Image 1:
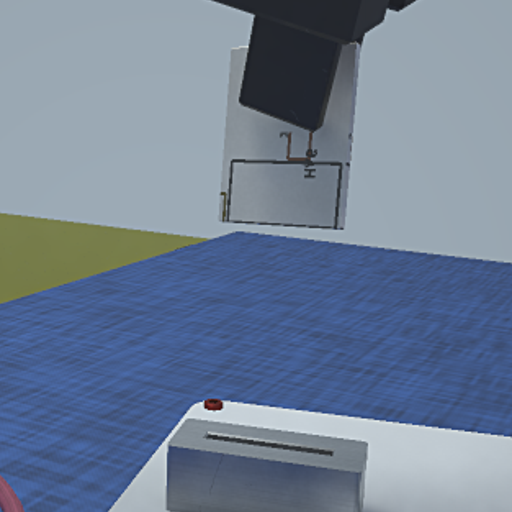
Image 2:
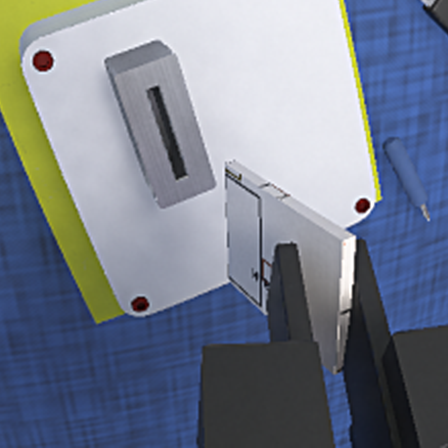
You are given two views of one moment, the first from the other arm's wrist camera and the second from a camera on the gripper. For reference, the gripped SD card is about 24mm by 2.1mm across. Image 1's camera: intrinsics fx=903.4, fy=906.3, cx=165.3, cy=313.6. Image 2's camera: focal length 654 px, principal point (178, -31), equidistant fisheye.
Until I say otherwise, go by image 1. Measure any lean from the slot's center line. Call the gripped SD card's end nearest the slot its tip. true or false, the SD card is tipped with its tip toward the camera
true

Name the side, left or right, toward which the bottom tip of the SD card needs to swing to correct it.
right
